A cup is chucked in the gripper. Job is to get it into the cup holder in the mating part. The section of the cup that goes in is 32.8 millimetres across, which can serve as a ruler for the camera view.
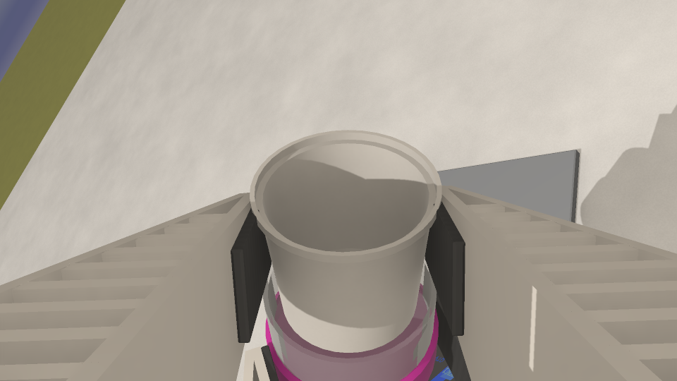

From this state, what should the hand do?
Tilt the cup's back end 4° nearer to the camera, pivoting on its leading end. Shift the cup 6 mm further from the camera. Then push it straight in.
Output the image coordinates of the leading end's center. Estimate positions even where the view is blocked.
(349, 296)
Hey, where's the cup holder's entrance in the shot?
(349, 285)
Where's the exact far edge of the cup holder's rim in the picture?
(345, 224)
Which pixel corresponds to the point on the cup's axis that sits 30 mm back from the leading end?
(346, 205)
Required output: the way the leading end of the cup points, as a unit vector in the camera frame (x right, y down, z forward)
[0.04, 0.75, 0.66]
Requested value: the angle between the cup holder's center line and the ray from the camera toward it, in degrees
36°
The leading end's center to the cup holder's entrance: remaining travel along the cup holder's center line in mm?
3 mm
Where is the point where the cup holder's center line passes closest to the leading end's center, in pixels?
(348, 277)
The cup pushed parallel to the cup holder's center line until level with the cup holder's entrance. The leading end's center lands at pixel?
(349, 304)
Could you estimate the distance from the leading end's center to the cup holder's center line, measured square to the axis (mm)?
6 mm
